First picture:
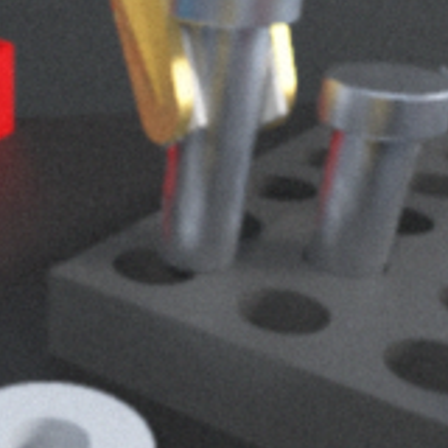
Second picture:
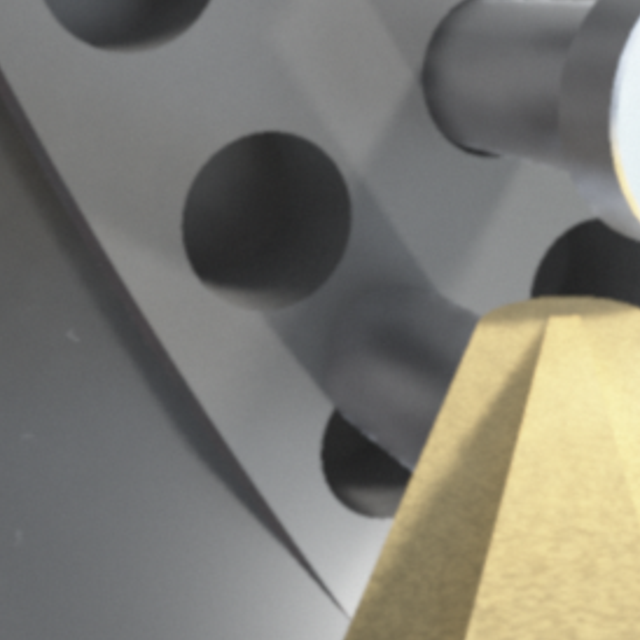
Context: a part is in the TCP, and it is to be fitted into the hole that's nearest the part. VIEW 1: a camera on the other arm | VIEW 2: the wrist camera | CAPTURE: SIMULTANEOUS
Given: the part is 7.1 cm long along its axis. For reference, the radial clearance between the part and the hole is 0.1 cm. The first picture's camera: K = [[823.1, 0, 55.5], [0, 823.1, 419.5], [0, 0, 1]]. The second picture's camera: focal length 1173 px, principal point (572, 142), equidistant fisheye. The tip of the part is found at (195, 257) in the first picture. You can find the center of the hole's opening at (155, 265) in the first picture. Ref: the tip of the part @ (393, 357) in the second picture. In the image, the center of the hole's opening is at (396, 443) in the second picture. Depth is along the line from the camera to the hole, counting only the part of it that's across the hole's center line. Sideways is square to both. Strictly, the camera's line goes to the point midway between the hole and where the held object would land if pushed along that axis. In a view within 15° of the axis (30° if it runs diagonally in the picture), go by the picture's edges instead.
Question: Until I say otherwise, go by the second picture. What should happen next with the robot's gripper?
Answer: Shift the part 9 mm toward the bottom of the picture and 9 mm away from the viewer. Then push it straight in.
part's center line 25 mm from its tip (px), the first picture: (208, 167)
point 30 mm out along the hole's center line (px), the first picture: (166, 154)
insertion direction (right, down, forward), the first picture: [-0.02, 0.80, 0.60]
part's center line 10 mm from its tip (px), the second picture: (427, 379)
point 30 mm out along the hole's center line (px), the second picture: (510, 528)
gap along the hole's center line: 0 mm
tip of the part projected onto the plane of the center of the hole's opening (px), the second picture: (392, 357)
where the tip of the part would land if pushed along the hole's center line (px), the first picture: (195, 257)
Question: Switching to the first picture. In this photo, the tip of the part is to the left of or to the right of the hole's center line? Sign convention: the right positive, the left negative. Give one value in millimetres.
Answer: +11
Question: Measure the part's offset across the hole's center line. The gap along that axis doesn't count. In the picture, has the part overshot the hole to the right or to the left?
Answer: It has overshot to the right.
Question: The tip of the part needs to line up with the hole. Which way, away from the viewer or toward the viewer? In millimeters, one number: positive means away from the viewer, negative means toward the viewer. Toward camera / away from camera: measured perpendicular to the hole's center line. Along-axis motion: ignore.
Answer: -7
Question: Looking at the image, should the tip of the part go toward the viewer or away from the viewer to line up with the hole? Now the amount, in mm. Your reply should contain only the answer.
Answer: 7 mm toward
